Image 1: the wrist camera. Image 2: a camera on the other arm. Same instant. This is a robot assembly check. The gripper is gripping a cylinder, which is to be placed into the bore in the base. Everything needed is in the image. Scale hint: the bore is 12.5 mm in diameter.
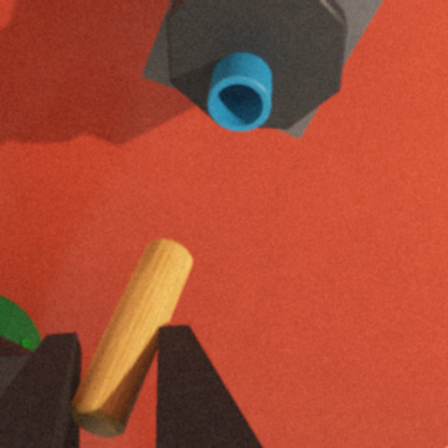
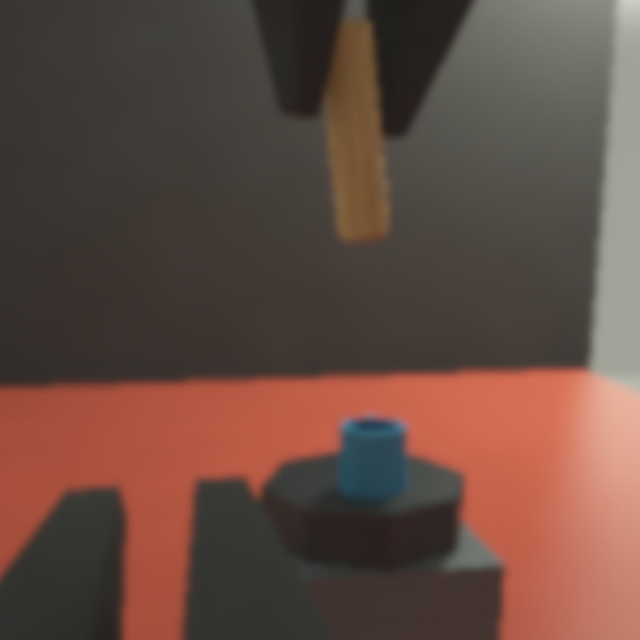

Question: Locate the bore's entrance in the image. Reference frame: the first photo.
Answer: [238, 105]
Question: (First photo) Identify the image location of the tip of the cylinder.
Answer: [170, 253]
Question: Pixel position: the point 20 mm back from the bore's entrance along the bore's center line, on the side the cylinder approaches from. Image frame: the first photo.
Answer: [233, 147]
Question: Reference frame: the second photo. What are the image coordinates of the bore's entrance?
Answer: [373, 424]
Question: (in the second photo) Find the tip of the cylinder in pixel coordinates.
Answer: [364, 237]
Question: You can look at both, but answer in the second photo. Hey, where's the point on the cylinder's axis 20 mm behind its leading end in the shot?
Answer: [354, 138]
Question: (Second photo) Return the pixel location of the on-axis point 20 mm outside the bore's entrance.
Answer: [374, 340]
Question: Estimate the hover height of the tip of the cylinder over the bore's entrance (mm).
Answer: 44.4
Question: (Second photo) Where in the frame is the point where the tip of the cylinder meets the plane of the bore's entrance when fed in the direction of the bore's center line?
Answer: [361, 442]
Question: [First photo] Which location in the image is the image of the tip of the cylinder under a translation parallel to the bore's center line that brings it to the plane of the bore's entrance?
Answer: [195, 140]
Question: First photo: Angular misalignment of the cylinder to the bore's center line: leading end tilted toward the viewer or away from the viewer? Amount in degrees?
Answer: 5° toward
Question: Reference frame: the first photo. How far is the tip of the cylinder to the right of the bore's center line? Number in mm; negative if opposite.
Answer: -9.4
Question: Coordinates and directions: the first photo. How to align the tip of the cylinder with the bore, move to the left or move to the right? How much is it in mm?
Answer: 9.4 mm right
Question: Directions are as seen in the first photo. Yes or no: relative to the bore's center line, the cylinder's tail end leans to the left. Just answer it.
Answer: yes
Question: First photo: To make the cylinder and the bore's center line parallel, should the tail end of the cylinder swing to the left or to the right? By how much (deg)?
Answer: 10° right
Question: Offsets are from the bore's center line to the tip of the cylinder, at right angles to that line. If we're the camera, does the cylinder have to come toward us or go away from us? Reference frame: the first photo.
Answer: toward us
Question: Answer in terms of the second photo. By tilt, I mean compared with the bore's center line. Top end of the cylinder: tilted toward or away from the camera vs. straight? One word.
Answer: toward
